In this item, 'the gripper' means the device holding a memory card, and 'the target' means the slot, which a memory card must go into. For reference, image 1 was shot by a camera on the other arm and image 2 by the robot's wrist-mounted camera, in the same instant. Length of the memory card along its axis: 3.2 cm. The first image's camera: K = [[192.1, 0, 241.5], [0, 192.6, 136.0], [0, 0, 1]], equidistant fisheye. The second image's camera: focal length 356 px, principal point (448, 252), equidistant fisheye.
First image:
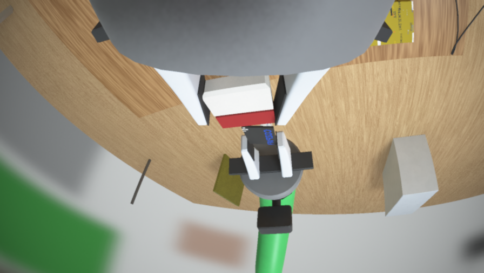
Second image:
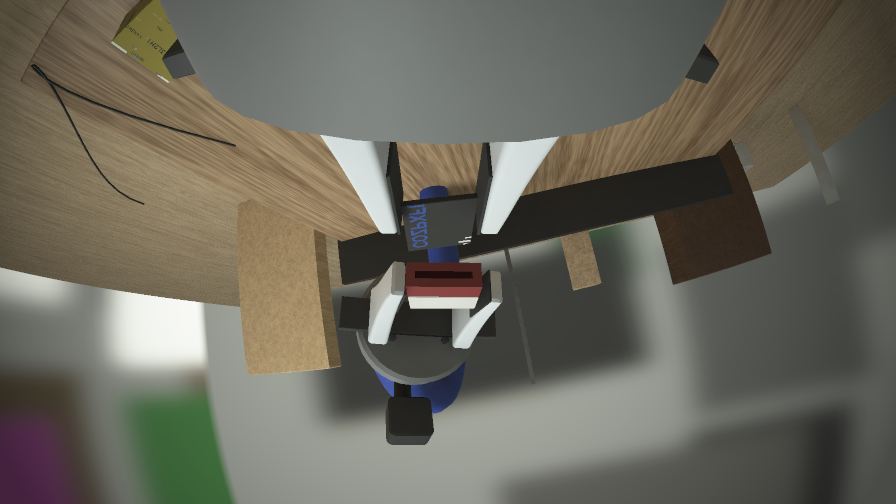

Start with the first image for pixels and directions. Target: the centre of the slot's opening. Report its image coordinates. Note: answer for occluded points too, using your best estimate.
(248, 117)
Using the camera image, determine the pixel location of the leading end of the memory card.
(257, 126)
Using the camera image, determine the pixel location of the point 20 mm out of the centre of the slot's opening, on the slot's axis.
(253, 131)
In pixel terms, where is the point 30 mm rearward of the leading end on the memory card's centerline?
(262, 142)
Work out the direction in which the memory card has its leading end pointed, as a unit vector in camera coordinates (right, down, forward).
[-0.23, -0.41, -0.88]
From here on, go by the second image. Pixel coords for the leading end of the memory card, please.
(439, 245)
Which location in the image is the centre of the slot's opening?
(443, 274)
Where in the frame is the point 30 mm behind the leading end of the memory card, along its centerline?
(439, 202)
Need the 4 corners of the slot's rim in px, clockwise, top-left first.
(415, 270), (472, 271), (472, 278), (414, 277)
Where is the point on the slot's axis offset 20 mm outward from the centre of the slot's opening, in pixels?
(445, 255)
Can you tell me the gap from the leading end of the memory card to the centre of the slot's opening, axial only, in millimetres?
21.0 mm
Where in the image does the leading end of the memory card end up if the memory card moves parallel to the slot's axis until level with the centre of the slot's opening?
(438, 266)
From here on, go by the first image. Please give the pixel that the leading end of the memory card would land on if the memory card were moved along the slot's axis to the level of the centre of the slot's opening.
(251, 111)
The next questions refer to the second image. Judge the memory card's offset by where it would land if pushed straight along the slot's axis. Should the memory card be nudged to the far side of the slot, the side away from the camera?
No
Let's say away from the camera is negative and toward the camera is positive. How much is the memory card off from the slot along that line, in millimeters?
-3.8 mm
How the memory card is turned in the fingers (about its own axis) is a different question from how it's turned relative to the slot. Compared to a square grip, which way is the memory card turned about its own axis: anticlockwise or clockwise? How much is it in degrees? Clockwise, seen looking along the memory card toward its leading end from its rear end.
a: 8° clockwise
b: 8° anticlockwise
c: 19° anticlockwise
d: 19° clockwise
b
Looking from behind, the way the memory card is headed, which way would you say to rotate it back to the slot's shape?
Clockwise.
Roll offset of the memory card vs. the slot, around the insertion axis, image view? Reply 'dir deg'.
ccw 8
